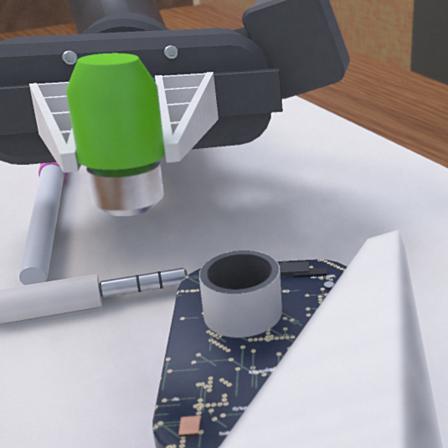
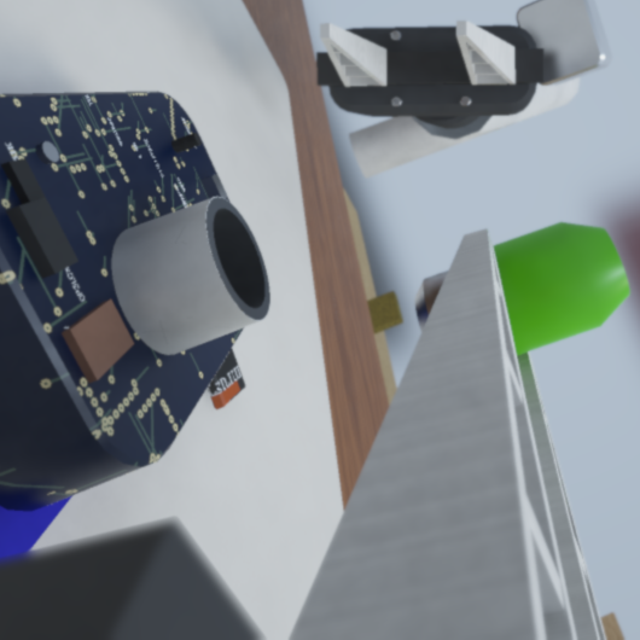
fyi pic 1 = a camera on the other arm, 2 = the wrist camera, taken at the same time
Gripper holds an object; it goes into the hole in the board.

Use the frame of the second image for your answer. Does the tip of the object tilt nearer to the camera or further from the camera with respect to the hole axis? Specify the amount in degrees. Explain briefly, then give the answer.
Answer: Tip at (426, 326)
30 mm back along its center line: (574, 275)
If it were straight, that would be at (570, 269)
The difference has a component of 3.2 px nearer to the camera
At about 1.07 px/mm, that's 3.2 / 1.07 = 3.0 mm
Its back end leans asin(3.0 / 30) = 6° that way, so its tip points further from the camera
=> 6° further

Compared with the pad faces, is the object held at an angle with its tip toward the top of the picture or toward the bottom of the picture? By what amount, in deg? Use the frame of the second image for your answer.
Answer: 1° down

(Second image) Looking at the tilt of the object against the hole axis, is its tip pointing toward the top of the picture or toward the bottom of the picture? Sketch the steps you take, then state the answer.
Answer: Tip at (426, 326)
30 mm back along its center line: (574, 275)
If it were straight, that would be at (570, 269)
The difference has a component of 4.9 px toward the bottom of the picture
At about 5.27 px/mm, that's 4.9 / 5.27 = 0.9 mm
Its back end leans asin(0.9 / 30) = 2° that way, so its tip points toward the top of the picture
=> up

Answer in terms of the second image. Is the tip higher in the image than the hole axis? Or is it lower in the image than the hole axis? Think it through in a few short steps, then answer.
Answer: Tip at (426, 326), hole at (240, 257)
Gap along the axis ≈ 24.6 mm
Pushed straight in, it lands at (303, 375)
Its miss has a component of 132.0 px toward the bottom of the picture
Scale that way ≈ 5.57 px/mm
Offset = 132.0 / 5.57 = 23.7 mm
=> lower

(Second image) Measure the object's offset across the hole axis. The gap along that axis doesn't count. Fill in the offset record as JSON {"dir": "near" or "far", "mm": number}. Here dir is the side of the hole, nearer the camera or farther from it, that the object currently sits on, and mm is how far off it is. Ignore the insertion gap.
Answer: {"dir": "far", "mm": 11.8}
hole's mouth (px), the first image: (239, 271)
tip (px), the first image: (129, 206)
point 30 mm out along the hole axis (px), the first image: (231, 177)
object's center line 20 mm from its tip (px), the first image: (118, 132)
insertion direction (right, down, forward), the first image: [-0.04, 0.86, 0.50]
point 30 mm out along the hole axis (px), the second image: (404, 196)
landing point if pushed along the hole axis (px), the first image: (142, 284)

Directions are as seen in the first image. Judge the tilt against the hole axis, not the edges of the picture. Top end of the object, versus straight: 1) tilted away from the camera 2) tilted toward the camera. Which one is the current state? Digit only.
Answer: 1

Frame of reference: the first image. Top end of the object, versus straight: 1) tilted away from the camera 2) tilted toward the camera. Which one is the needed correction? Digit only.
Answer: 2
